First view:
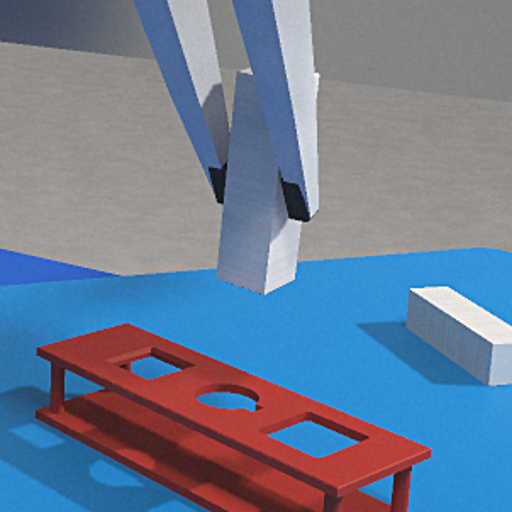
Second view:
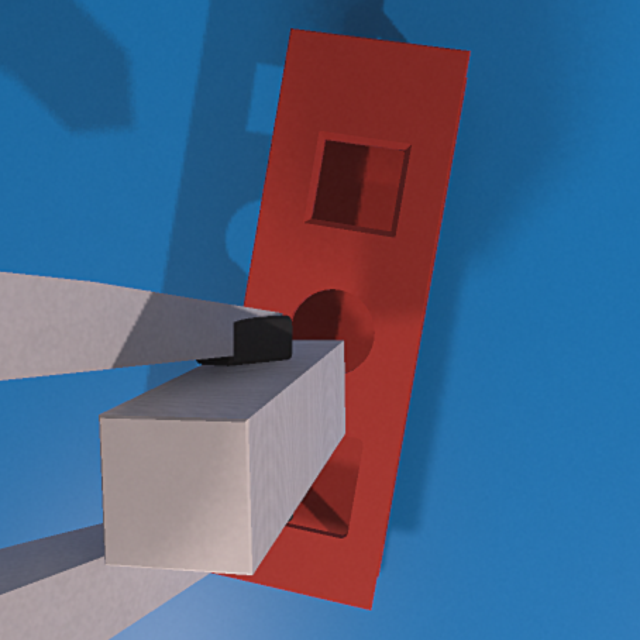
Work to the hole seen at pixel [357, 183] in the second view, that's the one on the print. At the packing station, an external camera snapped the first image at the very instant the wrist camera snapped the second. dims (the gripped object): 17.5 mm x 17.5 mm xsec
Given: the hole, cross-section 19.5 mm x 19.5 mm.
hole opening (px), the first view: [150, 362]
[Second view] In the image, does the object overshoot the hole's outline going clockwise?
No.
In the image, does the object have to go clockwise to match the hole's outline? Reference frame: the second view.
Yes.
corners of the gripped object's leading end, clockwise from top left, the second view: [253, 339], [344, 340], [345, 432], [255, 430]
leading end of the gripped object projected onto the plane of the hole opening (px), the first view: [247, 403]
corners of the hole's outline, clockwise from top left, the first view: [109, 360], [151, 348], [190, 364], [148, 377]
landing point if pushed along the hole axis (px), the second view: [328, 367]
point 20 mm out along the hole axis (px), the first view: [152, 307]
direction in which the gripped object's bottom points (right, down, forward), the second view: [0.20, -0.09, 0.98]
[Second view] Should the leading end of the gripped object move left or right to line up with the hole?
right
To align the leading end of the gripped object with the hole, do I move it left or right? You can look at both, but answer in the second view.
right
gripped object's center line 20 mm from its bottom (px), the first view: [261, 219]
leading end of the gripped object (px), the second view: [299, 385]
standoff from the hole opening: 41.6 mm
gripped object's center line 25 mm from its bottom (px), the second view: [266, 414]
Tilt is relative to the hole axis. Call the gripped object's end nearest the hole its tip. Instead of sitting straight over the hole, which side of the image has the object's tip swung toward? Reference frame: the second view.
Right
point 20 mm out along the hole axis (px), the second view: [347, 171]
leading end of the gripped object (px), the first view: [255, 279]
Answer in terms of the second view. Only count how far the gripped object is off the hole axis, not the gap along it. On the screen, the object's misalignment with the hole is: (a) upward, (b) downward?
(b) downward
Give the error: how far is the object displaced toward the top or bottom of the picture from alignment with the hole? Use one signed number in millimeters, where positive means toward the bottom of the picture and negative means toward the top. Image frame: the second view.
+43.7 mm
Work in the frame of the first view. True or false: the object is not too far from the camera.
True
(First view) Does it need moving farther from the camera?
Yes.
